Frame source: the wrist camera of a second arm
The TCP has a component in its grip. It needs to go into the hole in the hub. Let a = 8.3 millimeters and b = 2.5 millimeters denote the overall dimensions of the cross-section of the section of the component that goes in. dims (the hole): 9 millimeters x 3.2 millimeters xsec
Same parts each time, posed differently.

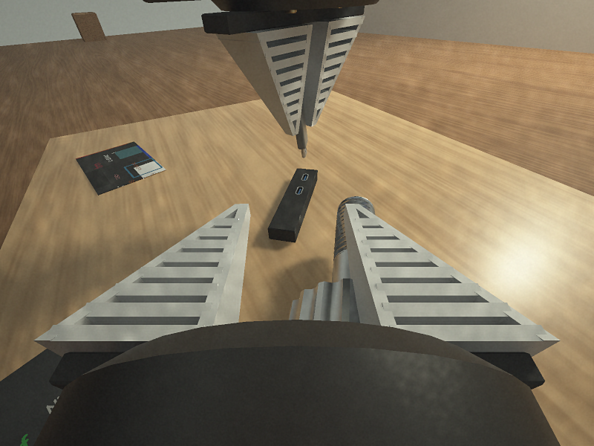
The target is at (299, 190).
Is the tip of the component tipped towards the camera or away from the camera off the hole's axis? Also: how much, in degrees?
away, 1°
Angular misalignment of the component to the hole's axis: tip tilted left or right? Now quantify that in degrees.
right, 7°
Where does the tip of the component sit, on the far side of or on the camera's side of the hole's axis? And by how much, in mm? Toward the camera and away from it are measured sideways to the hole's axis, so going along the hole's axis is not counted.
far side, 1.6 mm
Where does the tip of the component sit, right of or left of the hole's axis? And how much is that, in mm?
right, 4.1 mm
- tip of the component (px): (304, 154)
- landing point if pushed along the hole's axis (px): (305, 188)
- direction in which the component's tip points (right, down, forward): [0.15, 0.75, 0.65]
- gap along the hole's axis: 25.9 mm

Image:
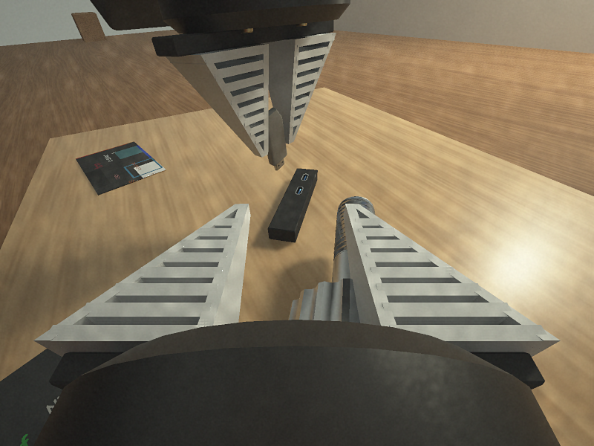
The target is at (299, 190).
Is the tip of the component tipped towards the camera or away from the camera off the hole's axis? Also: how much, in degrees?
away, 19°
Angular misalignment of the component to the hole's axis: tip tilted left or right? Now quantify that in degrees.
right, 3°
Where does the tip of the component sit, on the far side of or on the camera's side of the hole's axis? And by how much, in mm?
camera's side, 3.4 mm
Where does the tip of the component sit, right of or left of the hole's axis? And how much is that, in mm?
left, 12.2 mm
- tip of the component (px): (279, 166)
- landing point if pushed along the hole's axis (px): (282, 194)
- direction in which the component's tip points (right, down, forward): [0.07, 0.51, 0.86]
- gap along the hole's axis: 21.1 mm

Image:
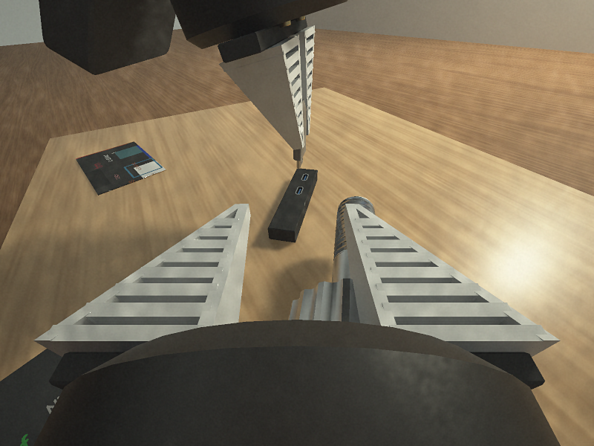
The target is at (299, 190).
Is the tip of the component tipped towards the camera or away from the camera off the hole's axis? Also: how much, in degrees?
away, 6°
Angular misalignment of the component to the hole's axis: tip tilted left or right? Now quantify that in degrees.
left, 1°
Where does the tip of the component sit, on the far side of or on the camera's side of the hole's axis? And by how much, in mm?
camera's side, 1.6 mm
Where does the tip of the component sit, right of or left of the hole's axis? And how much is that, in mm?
right, 0.8 mm
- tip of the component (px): (299, 164)
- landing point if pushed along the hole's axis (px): (300, 191)
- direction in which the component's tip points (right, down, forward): [0.01, 0.69, 0.73]
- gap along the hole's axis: 20.7 mm
